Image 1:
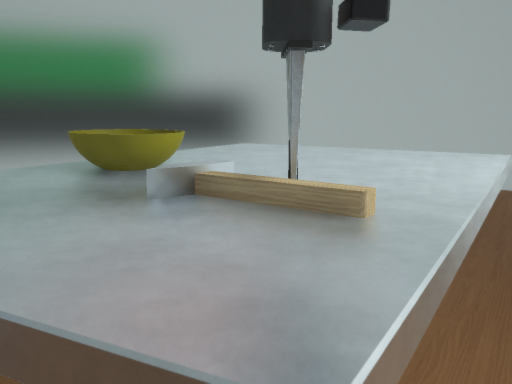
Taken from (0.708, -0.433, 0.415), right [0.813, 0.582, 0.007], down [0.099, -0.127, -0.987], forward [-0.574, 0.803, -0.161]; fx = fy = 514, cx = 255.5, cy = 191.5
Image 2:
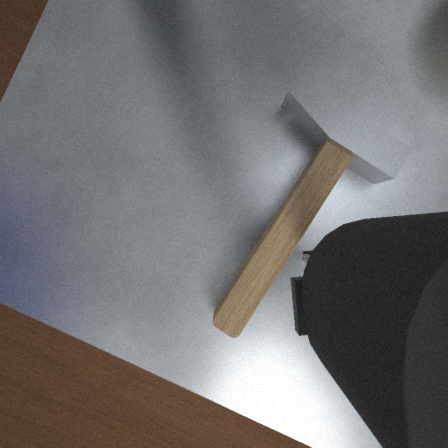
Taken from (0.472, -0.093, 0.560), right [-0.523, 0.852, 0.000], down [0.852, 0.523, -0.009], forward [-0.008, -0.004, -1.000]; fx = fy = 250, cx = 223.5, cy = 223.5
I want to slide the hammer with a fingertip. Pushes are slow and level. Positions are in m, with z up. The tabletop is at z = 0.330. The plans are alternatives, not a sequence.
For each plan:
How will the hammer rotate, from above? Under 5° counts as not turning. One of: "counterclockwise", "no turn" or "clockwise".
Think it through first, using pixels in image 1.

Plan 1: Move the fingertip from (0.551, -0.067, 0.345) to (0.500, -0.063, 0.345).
Center of mass: (203, 178)
Path: (366, 201) to (310, 194)
Looking along the push, its line passes 0.011 m left of the center of mass.
The fingertip meets that side 87° from head-on, so it slides along it, and the force ends up near the center of mass.
Answer: no turn

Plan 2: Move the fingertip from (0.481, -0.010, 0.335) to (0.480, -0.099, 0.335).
Center of mass: (203, 178)
Path: (320, 195) to (266, 210)
Looking along the push, its line passes 0.119 m left of the center of mass.
Pushing on the left turns it clockwise.
Answer: clockwise

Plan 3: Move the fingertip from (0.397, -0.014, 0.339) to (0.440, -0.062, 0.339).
Center of mass: (203, 178)
Path: (246, 183) to (252, 193)
Looking along the push, its line passes 0.044 m left of the center of mass.
Pushing on the left turns it clockwise.
Answer: clockwise

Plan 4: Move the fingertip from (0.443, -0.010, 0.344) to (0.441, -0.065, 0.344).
Center of mass: (203, 178)
Path: (286, 182) to (251, 189)
Looking along the push, its line passes 0.080 m left of the center of mass.
Pushing on the left turns it clockwise.
Answer: clockwise

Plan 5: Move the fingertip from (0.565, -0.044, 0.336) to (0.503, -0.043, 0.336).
Center of mass: (203, 178)
Path: (394, 210) to (325, 202)
Looking along the push, its line passes 0.001 m right of the center of mass.
That leaves almost no lever to turn it.
Answer: no turn

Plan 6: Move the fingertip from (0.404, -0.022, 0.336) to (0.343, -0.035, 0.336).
Center of mass: (203, 178)
Path: (247, 187) to (193, 183)
Looking along the push, its line passes 0.009 m right of the center of mass.
Pushing on the right turns it counterclockwise.
Answer: counterclockwise

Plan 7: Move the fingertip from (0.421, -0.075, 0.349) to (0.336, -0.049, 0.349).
Center of mass: (203, 178)
Path: (226, 182) to (178, 172)
Looking along the push, its line passes 0.015 m left of the center of mass.
Pushing on the left turns it clockwise.
Answer: clockwise

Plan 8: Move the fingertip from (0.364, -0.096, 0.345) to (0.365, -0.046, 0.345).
Center of mass: (203, 178)
Path: (165, 184) to (201, 178)
Looking along the push, its line passes 0.003 m right of the center of mass.
That leaves almost no lever to turn it.
Answer: no turn
